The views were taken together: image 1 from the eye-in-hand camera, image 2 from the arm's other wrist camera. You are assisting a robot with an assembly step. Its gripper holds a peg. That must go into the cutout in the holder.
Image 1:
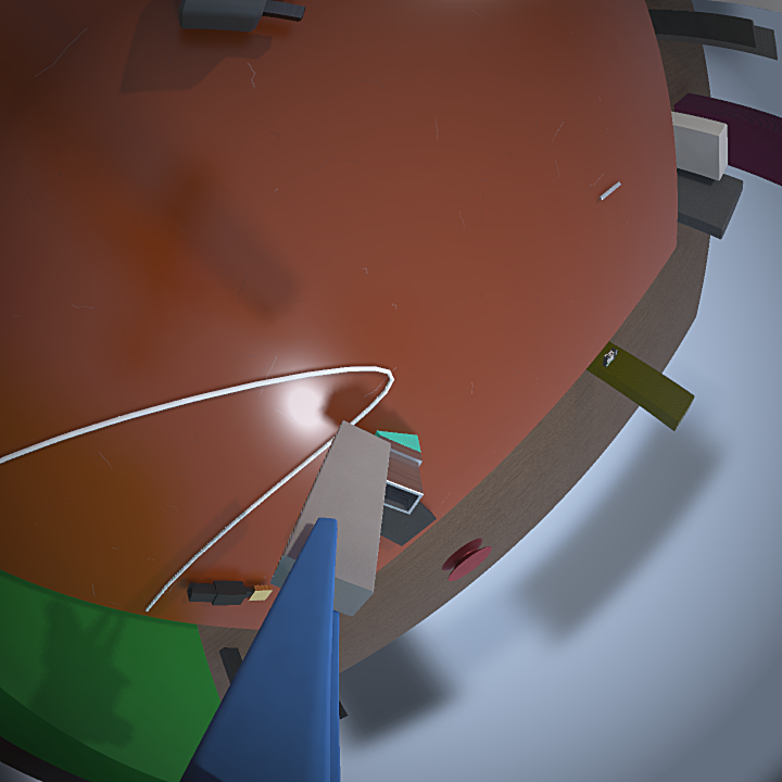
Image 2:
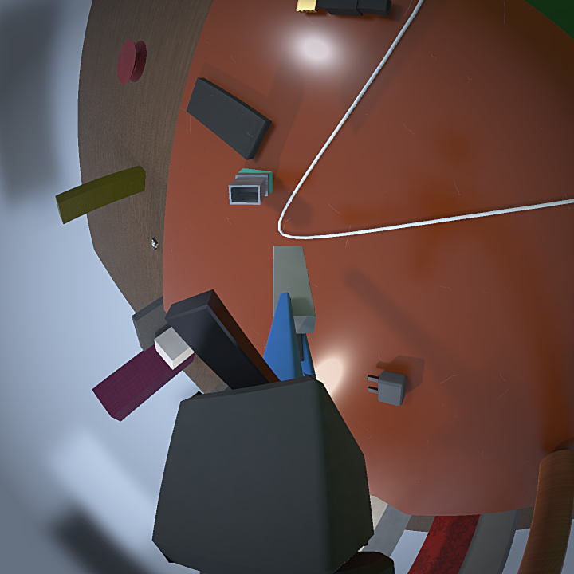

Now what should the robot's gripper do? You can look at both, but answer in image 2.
Tilt the peg's tail end 4.9° left, pivoting on its tip. Shift the peg 47.7 mm left and 25.4 mm to the near side. Then slide it straight in.

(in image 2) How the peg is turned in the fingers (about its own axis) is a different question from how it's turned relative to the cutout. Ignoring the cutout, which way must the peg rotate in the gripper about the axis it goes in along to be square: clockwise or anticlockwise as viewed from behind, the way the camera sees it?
anticlockwise

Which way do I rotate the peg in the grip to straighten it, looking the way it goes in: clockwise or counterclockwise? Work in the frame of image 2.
counterclockwise

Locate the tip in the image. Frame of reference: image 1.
x=360, y=444

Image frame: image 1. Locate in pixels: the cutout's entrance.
x=396, y=497

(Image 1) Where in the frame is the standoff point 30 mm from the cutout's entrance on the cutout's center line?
x=398, y=533

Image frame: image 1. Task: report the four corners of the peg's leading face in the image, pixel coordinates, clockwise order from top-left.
x=342, y=419, x=391, y=443, x=377, y=466, x=330, y=444

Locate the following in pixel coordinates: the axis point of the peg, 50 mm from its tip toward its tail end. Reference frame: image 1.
x=339, y=518

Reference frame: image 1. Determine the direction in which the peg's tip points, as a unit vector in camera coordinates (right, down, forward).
[0.05, -0.31, 0.95]

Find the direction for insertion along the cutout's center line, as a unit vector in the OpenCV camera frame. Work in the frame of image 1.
[-0.03, -0.35, 0.93]

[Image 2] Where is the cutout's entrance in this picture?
x=244, y=195

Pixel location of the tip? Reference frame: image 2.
x=287, y=253

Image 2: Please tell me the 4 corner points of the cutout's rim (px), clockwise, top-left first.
x=230, y=187, x=258, y=187, x=258, y=202, x=231, y=202

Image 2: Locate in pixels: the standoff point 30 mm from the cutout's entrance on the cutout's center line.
x=236, y=206

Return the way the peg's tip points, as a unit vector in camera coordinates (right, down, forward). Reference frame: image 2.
[-0.04, -0.60, 0.80]

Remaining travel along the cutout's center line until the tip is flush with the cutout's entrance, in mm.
27.7 mm

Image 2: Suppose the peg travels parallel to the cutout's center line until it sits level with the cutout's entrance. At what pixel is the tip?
x=289, y=238

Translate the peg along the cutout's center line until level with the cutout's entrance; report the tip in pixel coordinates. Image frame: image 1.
x=363, y=416
